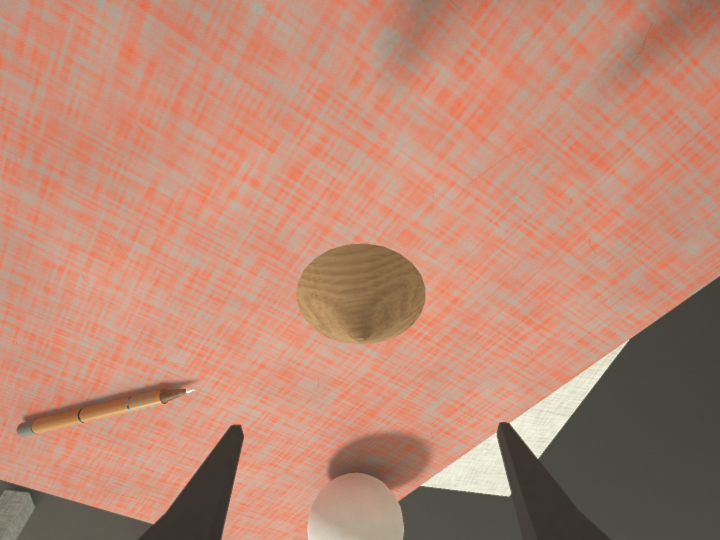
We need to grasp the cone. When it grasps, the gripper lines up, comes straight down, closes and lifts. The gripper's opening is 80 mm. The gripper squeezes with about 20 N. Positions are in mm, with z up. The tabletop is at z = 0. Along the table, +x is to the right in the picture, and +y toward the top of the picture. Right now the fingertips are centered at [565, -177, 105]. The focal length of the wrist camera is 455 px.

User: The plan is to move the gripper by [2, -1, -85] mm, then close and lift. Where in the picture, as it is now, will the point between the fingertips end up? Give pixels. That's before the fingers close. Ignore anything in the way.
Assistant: [372, 272]

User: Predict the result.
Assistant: The fingers miss it, and close on air.
